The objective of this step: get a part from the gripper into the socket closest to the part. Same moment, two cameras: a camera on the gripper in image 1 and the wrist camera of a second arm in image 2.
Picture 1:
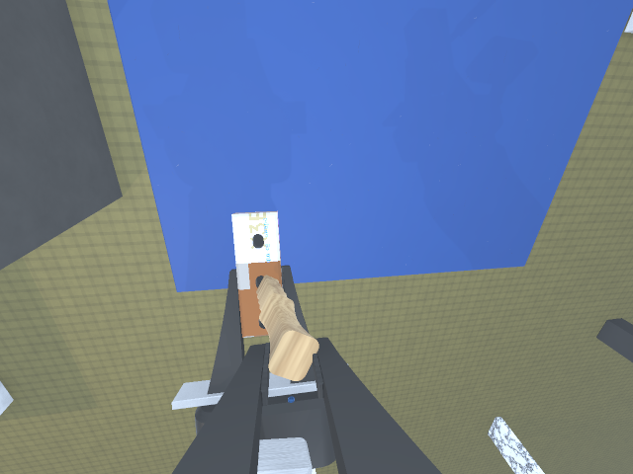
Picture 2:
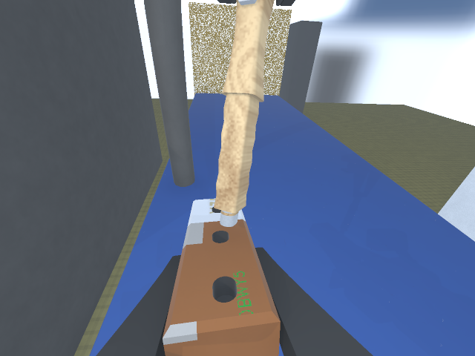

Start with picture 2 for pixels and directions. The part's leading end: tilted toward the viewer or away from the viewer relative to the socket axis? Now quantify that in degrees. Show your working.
If it were straight, the part would be seen about 61° from end-on
It's seen about 65° from end-on
Its back end leans 65 - 61 = 4° away from the viewer, so its leading end points toward the viewer
So: toward, 4°
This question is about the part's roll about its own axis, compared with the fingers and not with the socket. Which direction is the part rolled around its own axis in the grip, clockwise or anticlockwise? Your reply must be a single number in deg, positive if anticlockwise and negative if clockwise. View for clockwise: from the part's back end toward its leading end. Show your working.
Across its leading end, its midline runs from x=222, y=220 to x=235, y=224
Square in the fingers, that would run from x=221, y=222 to x=235, y=223
So it's rolled about 31° clockwise
So: -31
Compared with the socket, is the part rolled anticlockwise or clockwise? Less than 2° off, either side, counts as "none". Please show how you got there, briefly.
Across its leading end, its midline runs from x=222, y=220 to x=235, y=224
Matched to the socket, that would run from x=221, y=222 to x=235, y=223
So it's rolled about 31° clockwise
So: clockwise
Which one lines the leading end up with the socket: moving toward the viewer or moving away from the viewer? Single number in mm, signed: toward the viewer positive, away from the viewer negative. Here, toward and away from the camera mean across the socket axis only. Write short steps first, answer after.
Picture 2: leading end at x=228, y=222, socket at x=220, y=236
Picture 1: leading end at x=266, y=284, socket at x=261, y=282
Let g be the gap along the axis, d the offset away from picture 2's camera, and s the offset to the right in picture 2
s ≈ 3.9 mm
In picture 2 it looks 5.7 mm out along the axis: 0.85 g + 0.53 d - 0.01 s = 5.7
In picture 1 it looks 0.2 mm out along the axis: 0.31 g - 0.92 d - 0.24 s = 0.2
Solving: g = 6.2 mm, d = 0.9 mm
So: 0.9
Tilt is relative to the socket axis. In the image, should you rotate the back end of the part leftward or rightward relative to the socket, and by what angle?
Leftward, 9°
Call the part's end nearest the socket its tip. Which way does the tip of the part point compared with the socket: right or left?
Left
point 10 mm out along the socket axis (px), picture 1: x=260, y=287
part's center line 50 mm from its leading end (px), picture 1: x=276, y=308
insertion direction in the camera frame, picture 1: [-0.13, -0.14, 0.98]
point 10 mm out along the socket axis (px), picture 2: x=219, y=216
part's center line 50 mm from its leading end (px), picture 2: x=242, y=106
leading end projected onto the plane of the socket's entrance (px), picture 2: x=229, y=234
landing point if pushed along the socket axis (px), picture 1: x=266, y=281
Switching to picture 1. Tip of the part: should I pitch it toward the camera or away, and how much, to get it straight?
Toward, 5°
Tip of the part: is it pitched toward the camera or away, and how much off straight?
Away, 5°
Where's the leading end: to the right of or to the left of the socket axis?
right
